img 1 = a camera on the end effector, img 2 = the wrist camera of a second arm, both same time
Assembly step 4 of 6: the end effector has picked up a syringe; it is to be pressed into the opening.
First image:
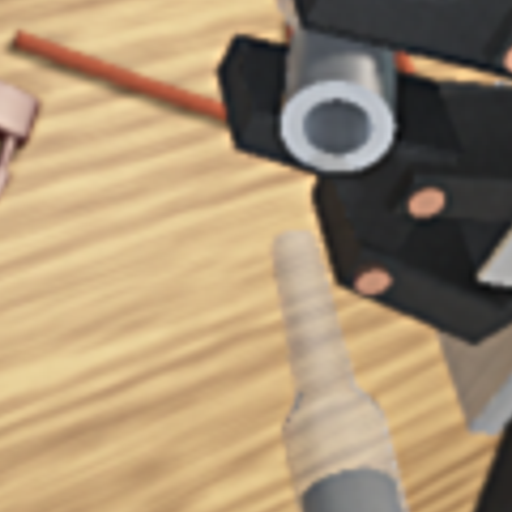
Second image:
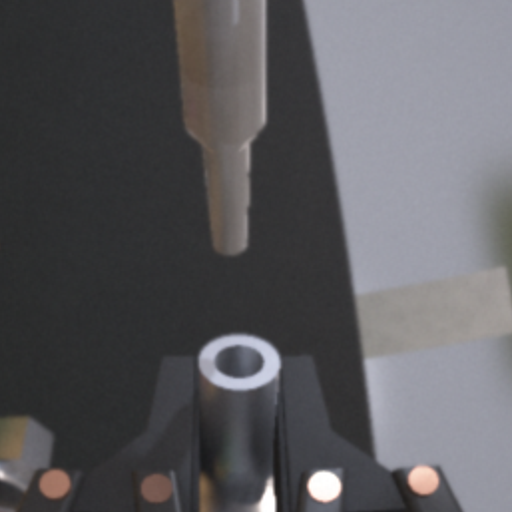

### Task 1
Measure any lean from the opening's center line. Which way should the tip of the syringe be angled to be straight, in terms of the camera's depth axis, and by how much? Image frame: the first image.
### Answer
Away from the camera, 8°
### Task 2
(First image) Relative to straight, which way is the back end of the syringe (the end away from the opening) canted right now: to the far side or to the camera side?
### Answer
Far side
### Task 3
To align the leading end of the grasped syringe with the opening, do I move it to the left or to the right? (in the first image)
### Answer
right
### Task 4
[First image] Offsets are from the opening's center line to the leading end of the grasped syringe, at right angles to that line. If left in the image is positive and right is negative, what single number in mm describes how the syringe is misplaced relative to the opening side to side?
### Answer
+3.6 mm
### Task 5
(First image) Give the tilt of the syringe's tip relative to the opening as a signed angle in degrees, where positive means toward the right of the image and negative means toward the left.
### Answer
-13°
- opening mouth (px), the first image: (337, 127)
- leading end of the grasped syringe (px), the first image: (293, 245)
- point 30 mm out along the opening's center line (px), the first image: (325, 318)
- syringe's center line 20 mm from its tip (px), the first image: (329, 410)
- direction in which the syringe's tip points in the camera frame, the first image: [-0.22, -0.78, 0.59]
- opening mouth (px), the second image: (239, 361)
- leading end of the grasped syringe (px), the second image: (229, 242)
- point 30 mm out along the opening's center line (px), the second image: (243, 187)
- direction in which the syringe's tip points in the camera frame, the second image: [0.04, 0.72, 0.69]
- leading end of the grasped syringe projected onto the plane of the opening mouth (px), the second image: (228, 347)
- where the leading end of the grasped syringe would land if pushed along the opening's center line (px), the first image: (304, 127)
